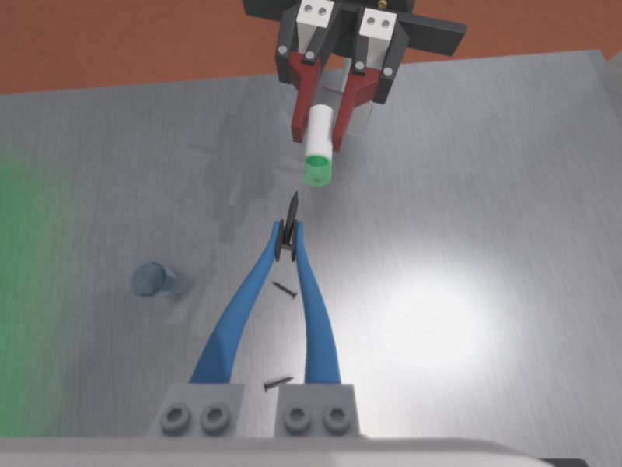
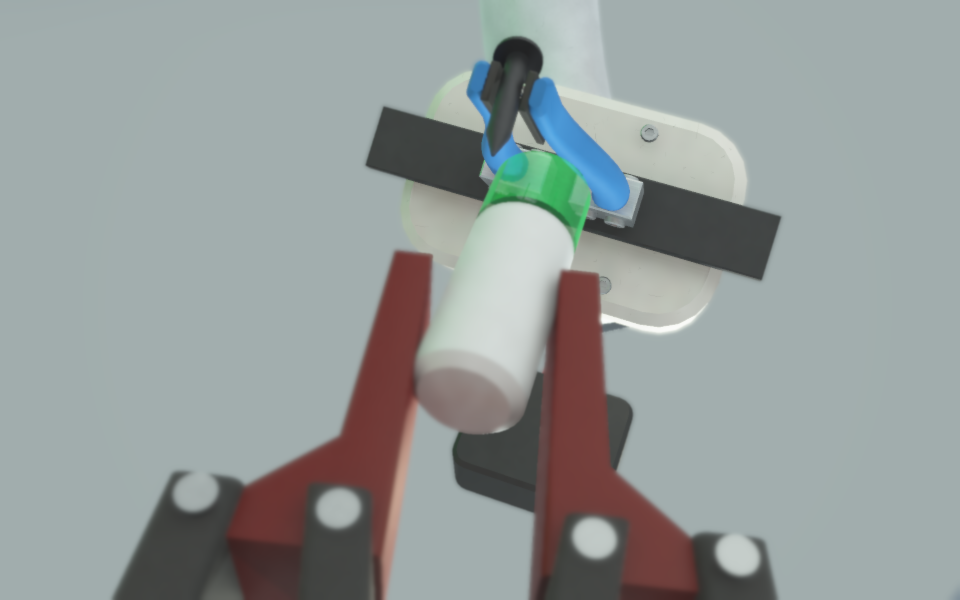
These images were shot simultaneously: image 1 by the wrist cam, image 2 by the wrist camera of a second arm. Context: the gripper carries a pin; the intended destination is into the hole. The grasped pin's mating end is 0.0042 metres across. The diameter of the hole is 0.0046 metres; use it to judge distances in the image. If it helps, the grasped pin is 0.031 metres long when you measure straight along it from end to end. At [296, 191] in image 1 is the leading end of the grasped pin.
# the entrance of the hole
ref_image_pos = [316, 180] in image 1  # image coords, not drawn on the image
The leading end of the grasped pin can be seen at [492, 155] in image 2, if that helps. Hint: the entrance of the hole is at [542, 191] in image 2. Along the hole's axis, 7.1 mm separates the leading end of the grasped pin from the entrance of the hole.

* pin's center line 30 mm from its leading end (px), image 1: [285, 245]
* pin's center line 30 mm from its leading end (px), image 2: [517, 61]
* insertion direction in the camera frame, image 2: [-0.26, 0.67, -0.70]
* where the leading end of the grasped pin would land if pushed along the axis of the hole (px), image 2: [480, 181]
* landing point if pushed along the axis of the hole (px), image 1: [298, 178]
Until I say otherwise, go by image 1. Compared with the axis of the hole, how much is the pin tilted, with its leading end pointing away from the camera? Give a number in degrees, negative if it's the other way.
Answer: 1
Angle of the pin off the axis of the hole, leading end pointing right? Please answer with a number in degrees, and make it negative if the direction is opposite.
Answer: 6
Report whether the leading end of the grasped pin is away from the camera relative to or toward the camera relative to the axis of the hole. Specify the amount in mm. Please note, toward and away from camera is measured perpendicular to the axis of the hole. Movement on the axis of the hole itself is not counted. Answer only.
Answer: toward, 0.5 mm
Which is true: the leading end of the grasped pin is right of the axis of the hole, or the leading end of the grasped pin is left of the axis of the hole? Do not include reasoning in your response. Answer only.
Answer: left
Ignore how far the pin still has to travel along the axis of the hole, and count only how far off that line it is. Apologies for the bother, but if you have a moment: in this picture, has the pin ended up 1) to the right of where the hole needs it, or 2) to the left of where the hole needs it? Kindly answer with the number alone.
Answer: 2
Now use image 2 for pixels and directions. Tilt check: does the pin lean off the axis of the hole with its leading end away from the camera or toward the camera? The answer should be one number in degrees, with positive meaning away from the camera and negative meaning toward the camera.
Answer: -3
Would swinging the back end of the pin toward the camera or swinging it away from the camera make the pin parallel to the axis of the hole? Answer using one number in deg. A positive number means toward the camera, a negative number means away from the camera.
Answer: 3
